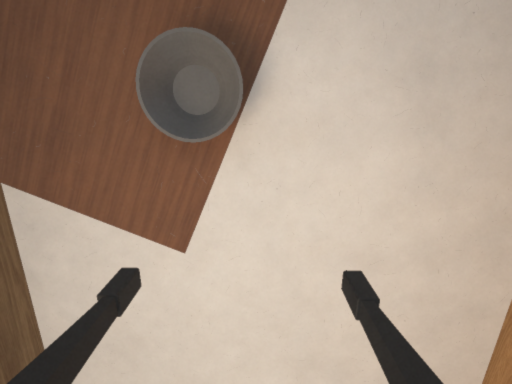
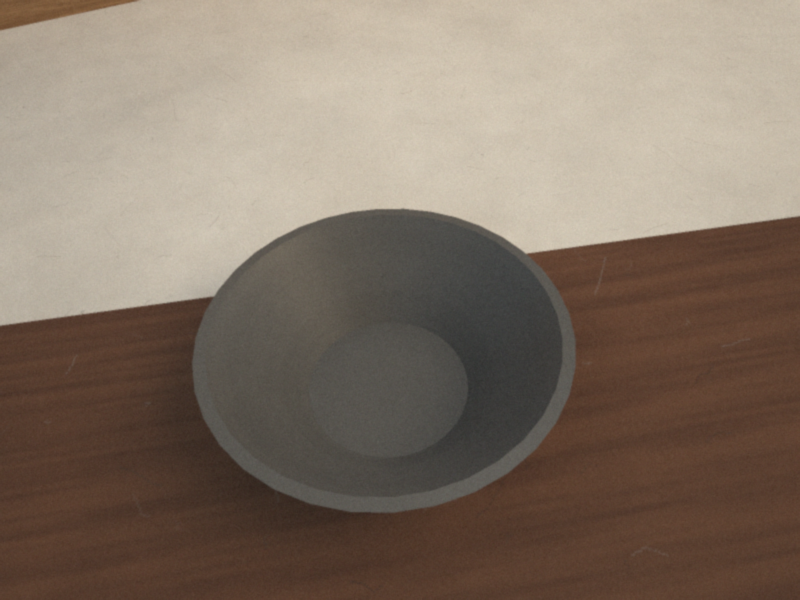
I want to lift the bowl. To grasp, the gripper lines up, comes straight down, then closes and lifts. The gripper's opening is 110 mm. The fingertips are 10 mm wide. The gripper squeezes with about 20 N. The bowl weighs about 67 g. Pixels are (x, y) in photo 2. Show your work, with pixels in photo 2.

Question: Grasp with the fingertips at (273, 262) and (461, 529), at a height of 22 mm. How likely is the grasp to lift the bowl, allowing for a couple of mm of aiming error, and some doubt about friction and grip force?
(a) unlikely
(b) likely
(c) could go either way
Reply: Way in: clear.
The fingers overlap it by 11 mm from their tips.
Width at the pads: 104 mm
Once gripped, the pads press on it about 10° from head-on.
Weight: about 67 g
Center of mass: (386, 364), 14 mm horizontally from the middle of where it's gripped
The pads can hold that.
Answer: b
